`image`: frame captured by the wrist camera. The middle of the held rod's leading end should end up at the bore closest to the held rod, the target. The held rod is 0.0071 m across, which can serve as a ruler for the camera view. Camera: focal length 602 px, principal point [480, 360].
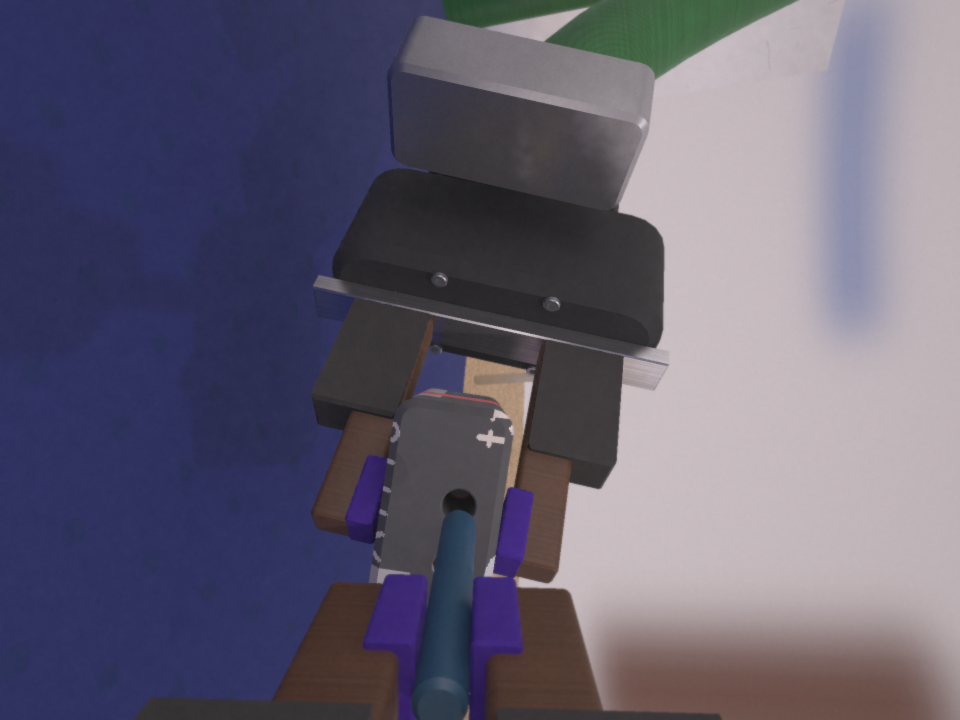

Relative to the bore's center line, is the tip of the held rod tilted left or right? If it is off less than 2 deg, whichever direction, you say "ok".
ok

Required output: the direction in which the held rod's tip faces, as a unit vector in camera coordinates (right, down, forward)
[0.01, -0.13, 0.99]

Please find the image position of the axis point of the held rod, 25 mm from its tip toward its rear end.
[452, 582]

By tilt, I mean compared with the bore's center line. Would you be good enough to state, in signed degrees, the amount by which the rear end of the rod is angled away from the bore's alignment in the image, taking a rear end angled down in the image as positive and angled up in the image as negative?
+8°

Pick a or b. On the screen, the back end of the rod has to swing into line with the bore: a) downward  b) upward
b

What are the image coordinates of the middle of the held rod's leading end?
[458, 524]

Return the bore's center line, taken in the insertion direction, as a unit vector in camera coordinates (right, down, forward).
[-0.01, 0.01, 1.00]

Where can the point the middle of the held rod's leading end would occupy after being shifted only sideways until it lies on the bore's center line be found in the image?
[457, 517]

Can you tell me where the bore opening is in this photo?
[458, 506]

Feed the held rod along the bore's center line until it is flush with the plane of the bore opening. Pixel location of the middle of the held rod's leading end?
[459, 512]

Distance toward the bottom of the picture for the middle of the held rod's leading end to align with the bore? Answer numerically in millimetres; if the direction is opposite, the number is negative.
-1.5

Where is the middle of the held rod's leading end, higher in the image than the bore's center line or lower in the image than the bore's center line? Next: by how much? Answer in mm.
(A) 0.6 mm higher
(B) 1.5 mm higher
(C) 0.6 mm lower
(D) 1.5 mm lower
D

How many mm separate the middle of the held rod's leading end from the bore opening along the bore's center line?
Can't tell exactly from nearly end-on: roughly 5 to 20 mm. A side view would settle it.

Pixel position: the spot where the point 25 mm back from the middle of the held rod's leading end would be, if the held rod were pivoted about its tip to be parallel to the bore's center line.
[455, 562]

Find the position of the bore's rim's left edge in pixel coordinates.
[441, 506]
